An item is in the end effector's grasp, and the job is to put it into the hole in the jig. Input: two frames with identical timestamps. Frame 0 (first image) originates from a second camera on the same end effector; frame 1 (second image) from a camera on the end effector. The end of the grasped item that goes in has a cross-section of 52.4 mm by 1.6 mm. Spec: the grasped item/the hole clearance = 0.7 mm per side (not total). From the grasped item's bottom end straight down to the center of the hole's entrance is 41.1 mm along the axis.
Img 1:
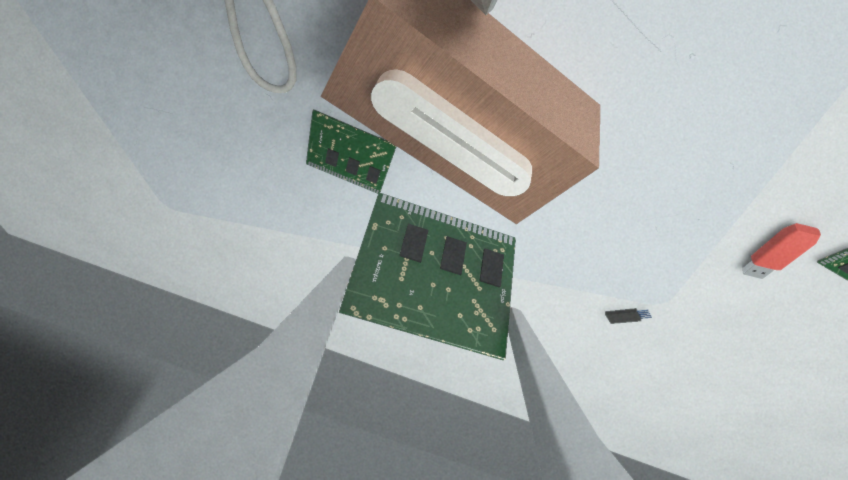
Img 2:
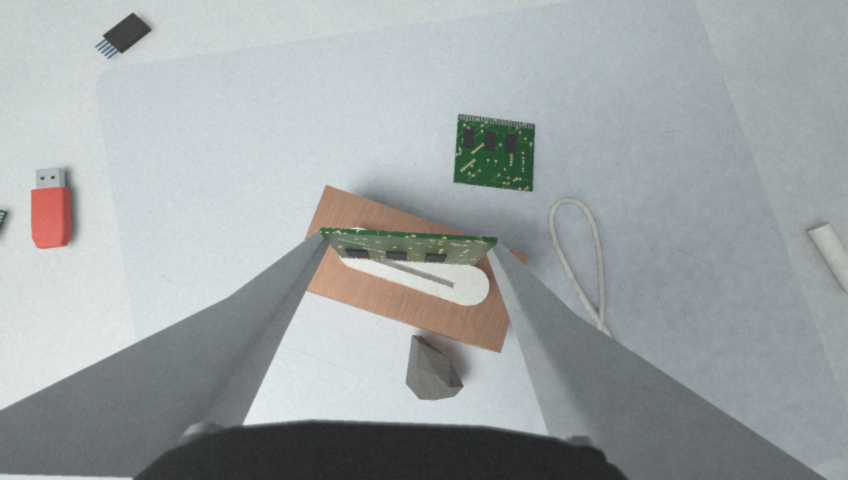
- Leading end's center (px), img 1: [448, 216]
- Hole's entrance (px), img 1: [466, 146]
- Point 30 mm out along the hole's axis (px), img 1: [451, 197]
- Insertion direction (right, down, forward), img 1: [0.24, -0.77, 0.59]
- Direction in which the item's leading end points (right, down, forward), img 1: [0.17, -0.80, 0.57]
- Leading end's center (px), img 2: [408, 260]
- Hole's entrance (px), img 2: [402, 267]
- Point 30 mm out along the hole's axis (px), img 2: [407, 258]
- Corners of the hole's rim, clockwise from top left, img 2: [351, 246], [455, 282], [453, 287], [349, 252]
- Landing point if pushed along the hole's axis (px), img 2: [401, 271]
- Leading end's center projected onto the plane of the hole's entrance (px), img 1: [469, 143]
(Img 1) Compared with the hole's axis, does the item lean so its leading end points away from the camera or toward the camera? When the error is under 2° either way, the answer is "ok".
ok
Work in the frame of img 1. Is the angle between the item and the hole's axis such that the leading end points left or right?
Left
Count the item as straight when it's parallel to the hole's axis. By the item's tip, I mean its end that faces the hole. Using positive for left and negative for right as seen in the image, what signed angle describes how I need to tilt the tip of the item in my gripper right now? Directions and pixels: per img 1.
-4.0°
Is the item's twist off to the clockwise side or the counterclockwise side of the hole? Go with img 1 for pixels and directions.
counterclockwise
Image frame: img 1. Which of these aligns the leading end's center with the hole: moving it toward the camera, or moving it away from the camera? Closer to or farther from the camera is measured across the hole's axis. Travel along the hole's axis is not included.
Away
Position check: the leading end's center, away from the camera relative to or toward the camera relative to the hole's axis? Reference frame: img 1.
Toward
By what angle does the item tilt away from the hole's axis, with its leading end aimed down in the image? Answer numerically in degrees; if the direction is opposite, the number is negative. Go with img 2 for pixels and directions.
1.0
